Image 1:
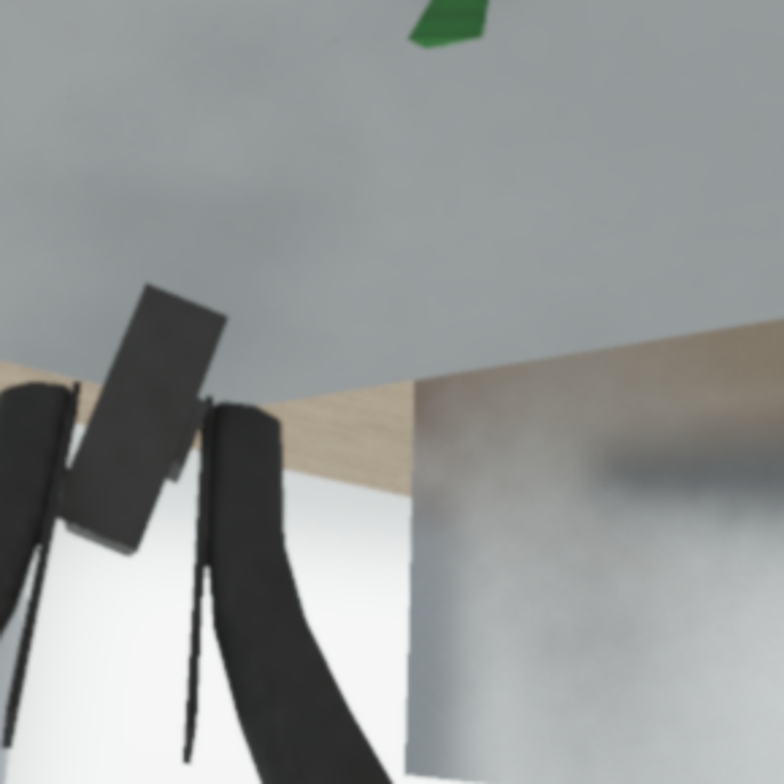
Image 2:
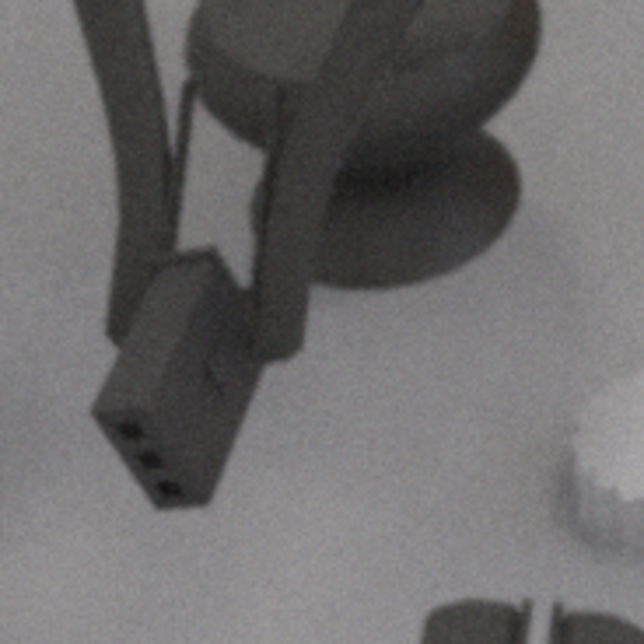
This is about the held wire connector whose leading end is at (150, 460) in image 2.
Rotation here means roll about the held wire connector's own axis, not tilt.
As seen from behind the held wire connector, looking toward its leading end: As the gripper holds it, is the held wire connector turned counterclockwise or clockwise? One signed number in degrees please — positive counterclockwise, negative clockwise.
-15.3
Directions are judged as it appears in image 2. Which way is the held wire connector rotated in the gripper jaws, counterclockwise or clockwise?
Counterclockwise
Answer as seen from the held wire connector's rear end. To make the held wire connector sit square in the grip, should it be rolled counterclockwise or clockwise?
Counterclockwise
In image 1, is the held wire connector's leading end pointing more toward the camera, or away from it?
Away
